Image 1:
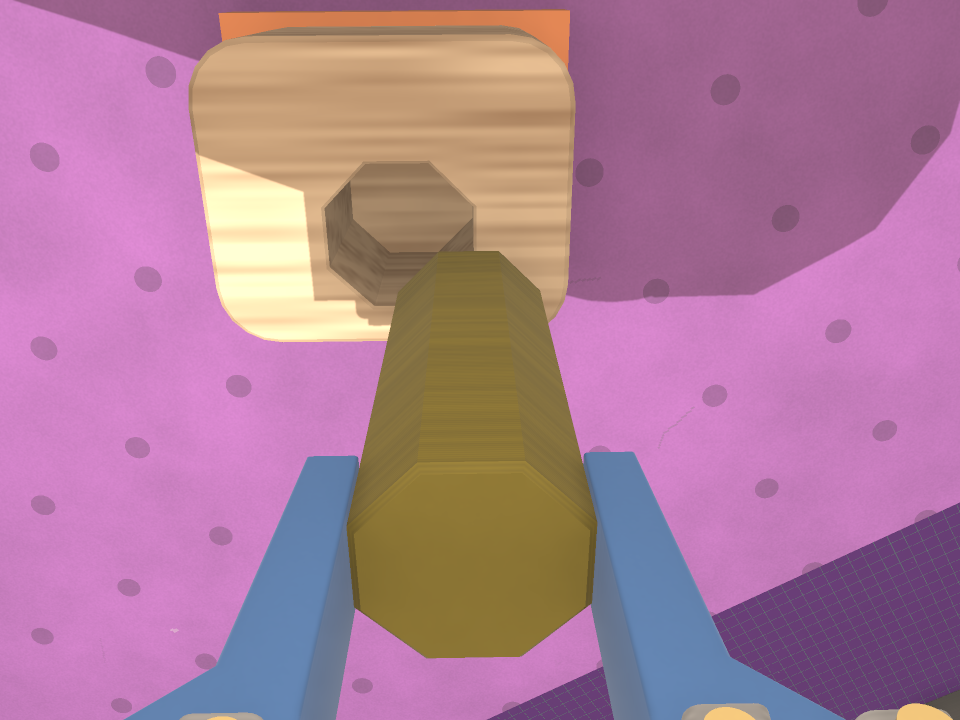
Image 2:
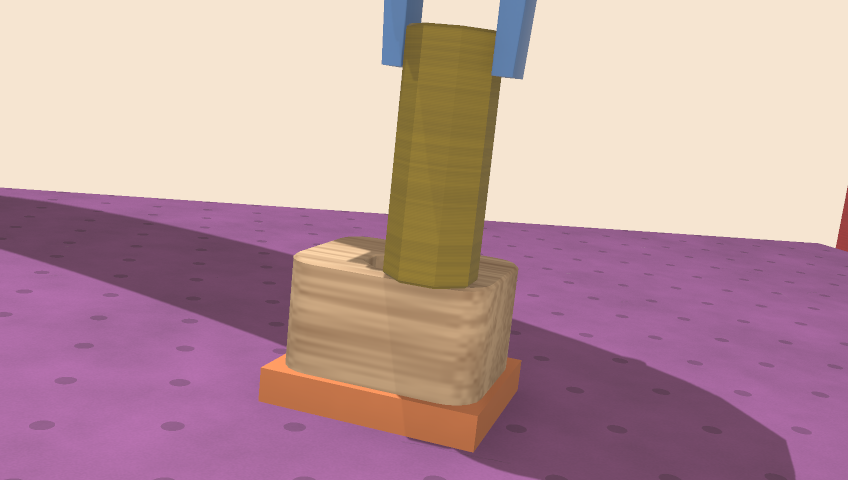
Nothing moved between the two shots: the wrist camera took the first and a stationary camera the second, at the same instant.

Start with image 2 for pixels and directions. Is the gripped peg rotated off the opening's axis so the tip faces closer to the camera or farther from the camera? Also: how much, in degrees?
0 degrees
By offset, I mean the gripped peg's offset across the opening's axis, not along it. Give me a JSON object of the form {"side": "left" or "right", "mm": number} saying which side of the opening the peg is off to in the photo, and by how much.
{"side": "right", "mm": 7.8}
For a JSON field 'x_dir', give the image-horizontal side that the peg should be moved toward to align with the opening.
left
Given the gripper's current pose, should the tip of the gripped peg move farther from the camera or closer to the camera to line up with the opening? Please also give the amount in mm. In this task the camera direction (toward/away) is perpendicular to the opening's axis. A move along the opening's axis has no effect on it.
20.5 mm farther
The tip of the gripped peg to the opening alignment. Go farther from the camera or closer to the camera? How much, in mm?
20.5 mm farther
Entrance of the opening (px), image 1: (400, 238)
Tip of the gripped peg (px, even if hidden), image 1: (469, 316)
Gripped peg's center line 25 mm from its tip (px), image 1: (470, 368)
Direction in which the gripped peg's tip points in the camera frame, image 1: [-0.02, -0.42, 0.91]
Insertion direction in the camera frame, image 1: [-0.02, -0.42, 0.91]
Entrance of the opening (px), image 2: (408, 263)
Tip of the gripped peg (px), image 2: (430, 278)
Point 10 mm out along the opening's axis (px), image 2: (411, 236)
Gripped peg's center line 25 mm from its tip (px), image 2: (438, 203)
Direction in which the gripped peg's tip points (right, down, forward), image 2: [-0.10, 0.98, 0.18]
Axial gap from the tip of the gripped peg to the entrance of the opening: 0.1 mm
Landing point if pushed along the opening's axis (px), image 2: (430, 278)
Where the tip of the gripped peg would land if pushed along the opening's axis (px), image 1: (469, 316)
